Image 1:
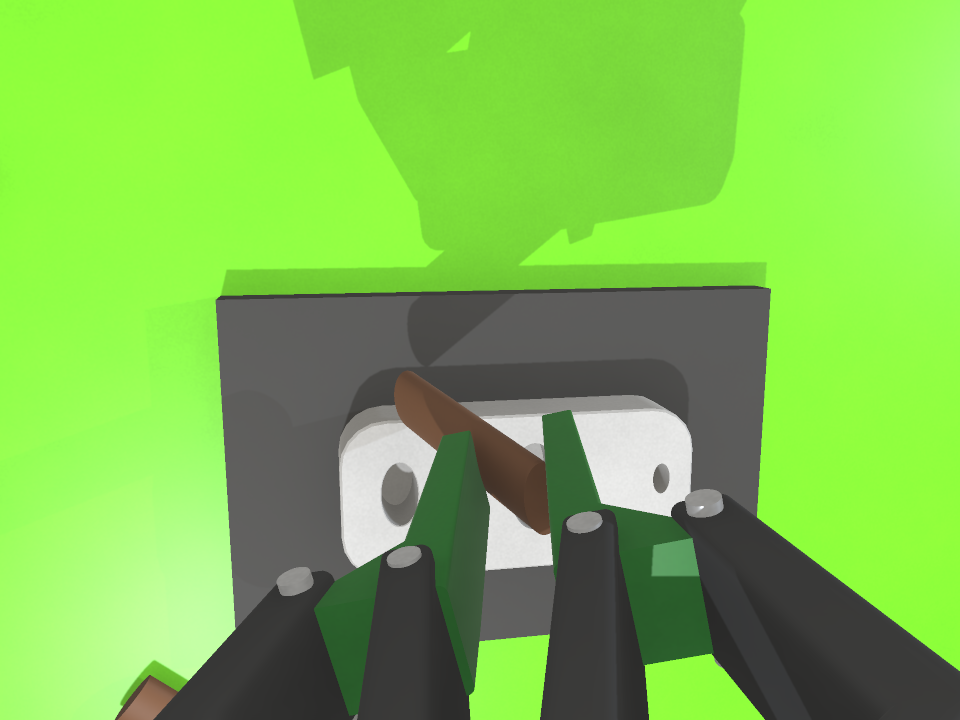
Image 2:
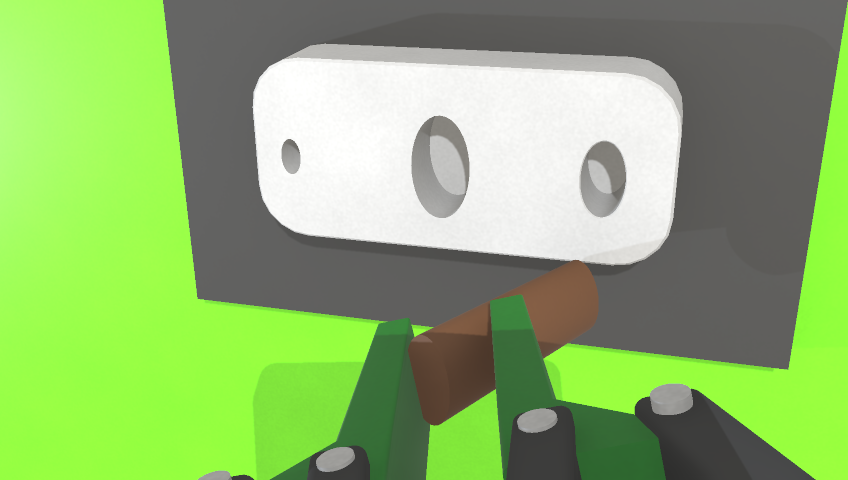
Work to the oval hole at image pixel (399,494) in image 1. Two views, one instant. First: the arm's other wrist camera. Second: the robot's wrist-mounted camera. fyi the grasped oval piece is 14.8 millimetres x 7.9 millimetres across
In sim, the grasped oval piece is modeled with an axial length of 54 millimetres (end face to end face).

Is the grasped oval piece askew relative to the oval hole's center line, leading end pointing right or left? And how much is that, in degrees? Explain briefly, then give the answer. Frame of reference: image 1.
Leading end at x=411, y=400
50 mm back along its center line: x=531, y=490
If it were straight, that would be at x=439, y=466
The difference has a component of 82.8 px right
At about 5.74 px/mm, that's 82.8 / 5.74 = 14.4 mm
Its rear end leans asin(14.4 / 50) = 17° that way, so its leading end points left
Answer: 17° left
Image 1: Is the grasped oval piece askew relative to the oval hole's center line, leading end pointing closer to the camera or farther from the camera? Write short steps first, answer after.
Leading end at x=411, y=400
50 mm back along its center line: x=531, y=490
If it were straight, that would be at x=439, y=466
The difference has a component of 59.0 px farther from the camera
At about 5.43 px/mm, that's 59.0 / 5.43 = 10.9 mm
Its rear end leans asin(10.9 / 50) = 13° that way, so its leading end points closer to the camera
Answer: closer
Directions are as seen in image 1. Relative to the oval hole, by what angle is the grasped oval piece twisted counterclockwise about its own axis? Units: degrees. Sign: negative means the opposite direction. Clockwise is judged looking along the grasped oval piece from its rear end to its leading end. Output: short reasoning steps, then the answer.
Across its leading end, its midline runs from x=395, y=406 to x=426, y=394
Matched to the oval hole, that would run from x=395, y=402 to x=426, y=397
So it's rolled about 14° counterclockwise
Answer: +14
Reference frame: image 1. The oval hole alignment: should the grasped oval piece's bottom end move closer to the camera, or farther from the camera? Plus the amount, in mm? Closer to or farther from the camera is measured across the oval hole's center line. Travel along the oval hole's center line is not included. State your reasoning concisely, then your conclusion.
Image 1: leading end at x=411, y=400, oval hole at x=399, y=494
Image 2: leading end at x=580, y=295, oval hole at x=602, y=180
Let g be the gap along the axis, d the offset away from image 1's camera, and s the offset to the right in image 1
s ≈ 9.1 mm
In image 1 it looks -20.0 mm out along the axis: 0.34 g + 0.94 d - 0.06 s = -20.0
In image 2 it looks 23.4 mm out along the axis: 0.33 g - 0.83 d + 0.44 s = 23.4
Solving: g = 3.5 mm, d = -22.0 mm
Answer: 22.0 mm farther
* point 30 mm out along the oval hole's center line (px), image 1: x=412, y=544
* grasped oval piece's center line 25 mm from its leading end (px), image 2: x=519, y=329
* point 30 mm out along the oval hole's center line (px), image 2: x=585, y=237
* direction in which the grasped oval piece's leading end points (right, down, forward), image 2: [0.57, -0.20, 0.79]
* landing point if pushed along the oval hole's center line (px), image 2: x=582, y=288
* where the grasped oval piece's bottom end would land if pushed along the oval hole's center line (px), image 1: x=409, y=396
